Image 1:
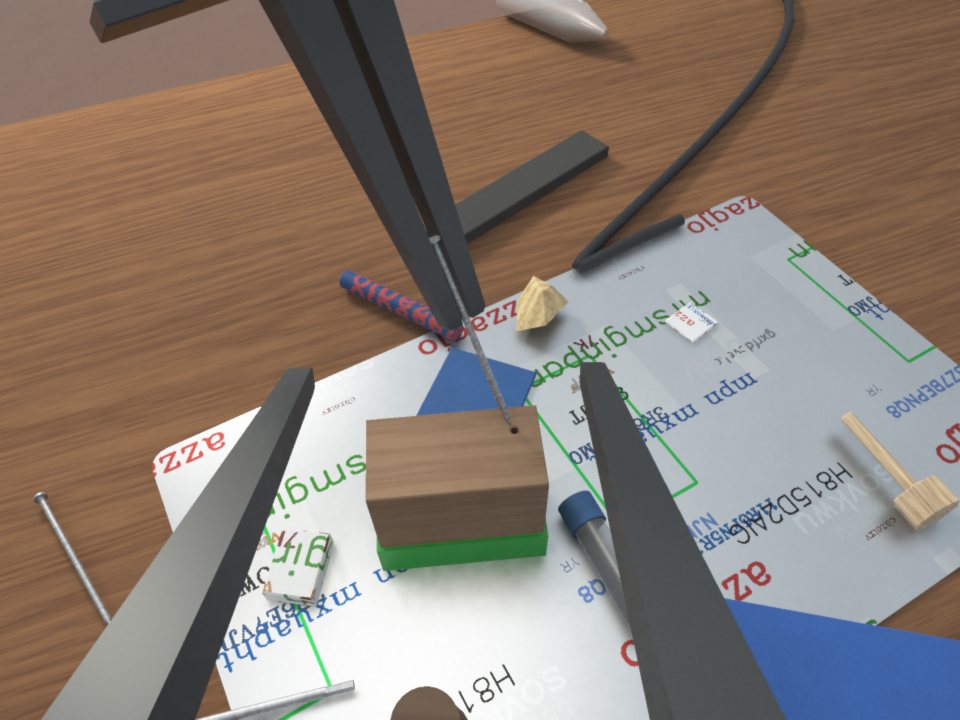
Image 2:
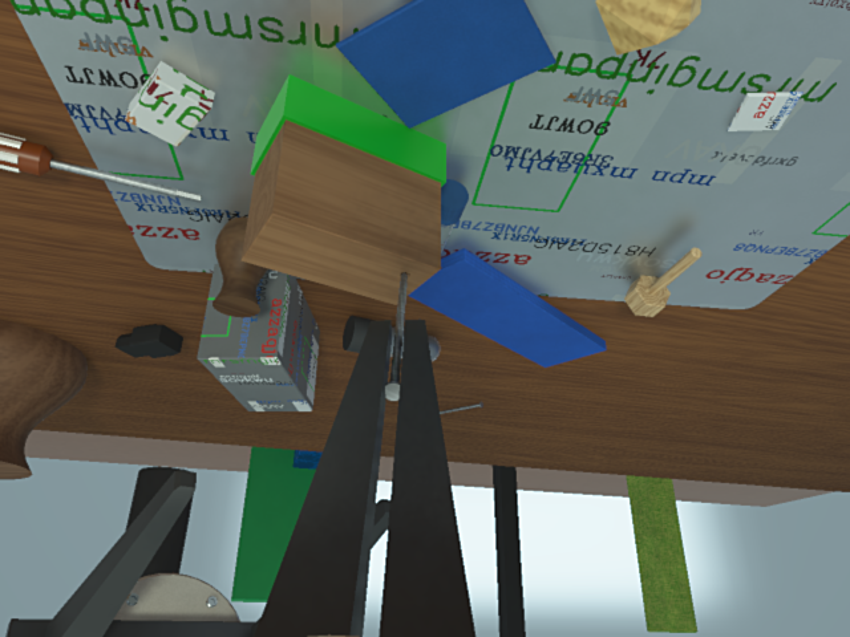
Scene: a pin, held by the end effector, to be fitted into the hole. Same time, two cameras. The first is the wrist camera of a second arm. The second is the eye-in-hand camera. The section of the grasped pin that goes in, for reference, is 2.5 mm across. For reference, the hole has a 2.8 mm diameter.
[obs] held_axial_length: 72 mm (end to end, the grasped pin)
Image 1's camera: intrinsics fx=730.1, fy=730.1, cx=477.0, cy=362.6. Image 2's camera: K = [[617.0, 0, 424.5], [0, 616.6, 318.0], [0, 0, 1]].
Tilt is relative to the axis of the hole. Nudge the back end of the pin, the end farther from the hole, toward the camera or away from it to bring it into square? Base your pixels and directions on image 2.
Away from it
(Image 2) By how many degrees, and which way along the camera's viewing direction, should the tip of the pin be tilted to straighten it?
35° toward the camera
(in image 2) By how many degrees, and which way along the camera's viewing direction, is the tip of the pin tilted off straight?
35° away from the camera
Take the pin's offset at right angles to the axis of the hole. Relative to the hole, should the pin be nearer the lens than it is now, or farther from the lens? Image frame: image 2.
Farther
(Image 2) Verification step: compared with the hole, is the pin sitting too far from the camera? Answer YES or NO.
NO
